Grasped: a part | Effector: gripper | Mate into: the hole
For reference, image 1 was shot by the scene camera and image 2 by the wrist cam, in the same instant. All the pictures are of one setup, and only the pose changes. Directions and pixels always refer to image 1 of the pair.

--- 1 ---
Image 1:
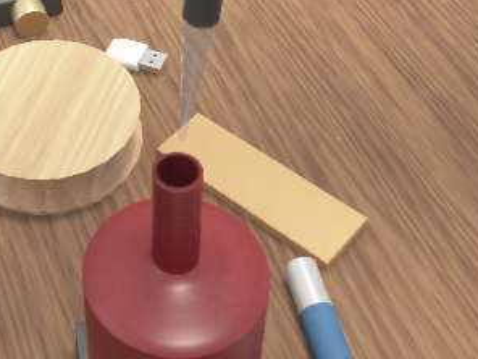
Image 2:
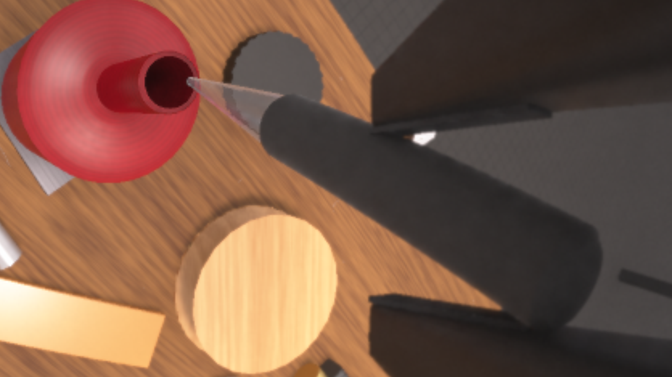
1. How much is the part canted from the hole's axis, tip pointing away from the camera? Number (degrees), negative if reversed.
-10

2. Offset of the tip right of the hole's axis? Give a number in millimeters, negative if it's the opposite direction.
+1
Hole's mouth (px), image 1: (177, 170)
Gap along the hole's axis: 14 mm

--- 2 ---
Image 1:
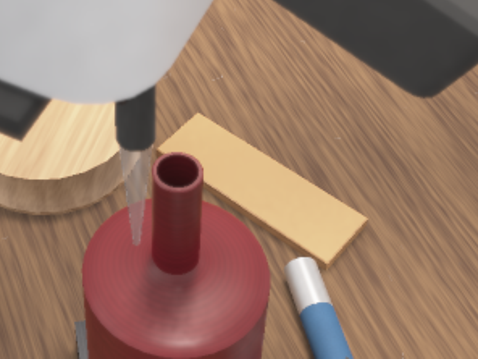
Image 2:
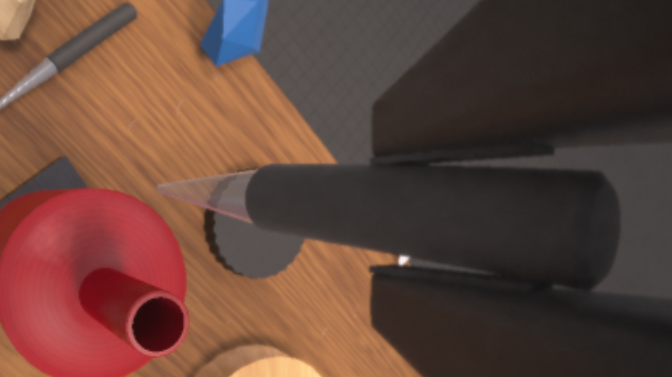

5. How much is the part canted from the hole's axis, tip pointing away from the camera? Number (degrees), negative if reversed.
-2

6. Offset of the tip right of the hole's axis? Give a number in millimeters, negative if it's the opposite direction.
-12

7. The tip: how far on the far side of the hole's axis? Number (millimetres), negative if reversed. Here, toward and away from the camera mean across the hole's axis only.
-28
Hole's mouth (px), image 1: (177, 170)
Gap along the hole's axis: 3 mm

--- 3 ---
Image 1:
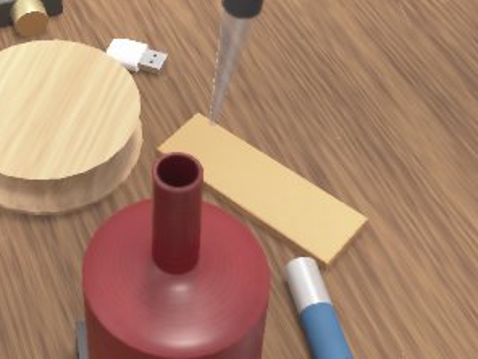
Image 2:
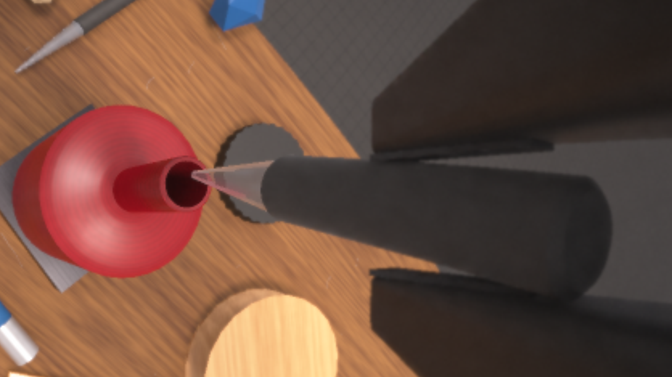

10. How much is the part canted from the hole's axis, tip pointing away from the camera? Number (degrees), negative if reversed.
-4

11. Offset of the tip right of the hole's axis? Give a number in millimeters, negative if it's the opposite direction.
+9

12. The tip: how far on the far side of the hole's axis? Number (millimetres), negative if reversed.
-4
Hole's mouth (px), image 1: (177, 170)
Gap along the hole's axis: 26 mm

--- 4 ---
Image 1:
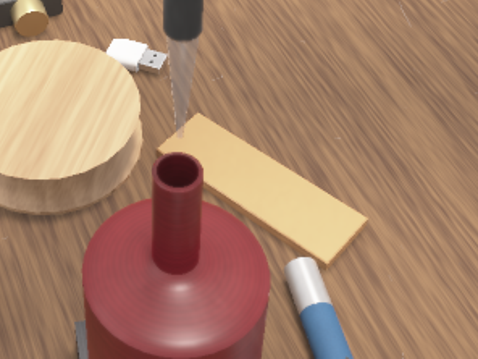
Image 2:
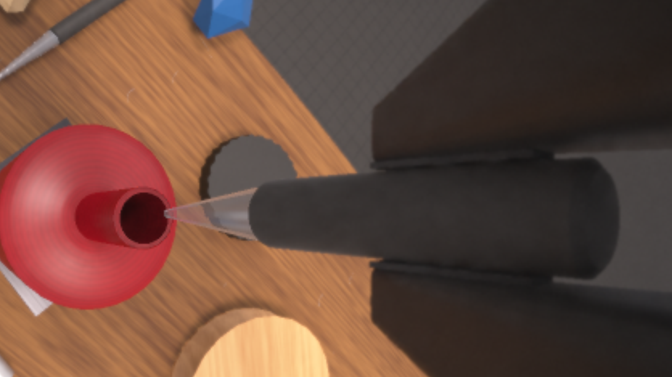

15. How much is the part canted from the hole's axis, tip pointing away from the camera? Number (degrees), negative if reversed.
0

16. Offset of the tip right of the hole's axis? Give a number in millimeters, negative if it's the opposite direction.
0

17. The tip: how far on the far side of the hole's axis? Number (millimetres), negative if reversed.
-1
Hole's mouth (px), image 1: (177, 170)
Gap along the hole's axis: 17 mm

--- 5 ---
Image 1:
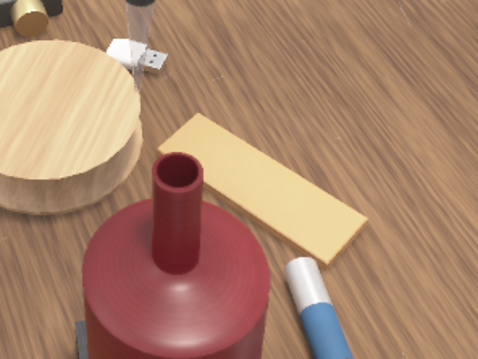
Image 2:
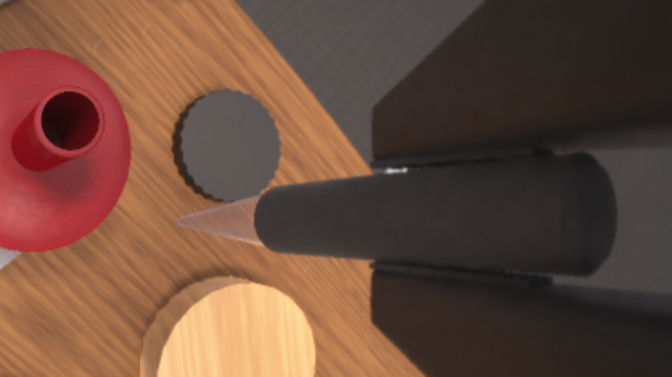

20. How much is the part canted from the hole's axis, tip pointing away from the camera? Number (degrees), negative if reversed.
+2

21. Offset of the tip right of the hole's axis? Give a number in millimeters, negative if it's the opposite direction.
-13

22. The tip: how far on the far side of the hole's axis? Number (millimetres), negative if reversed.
+29
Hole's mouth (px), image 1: (177, 170)
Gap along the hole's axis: 4 mm
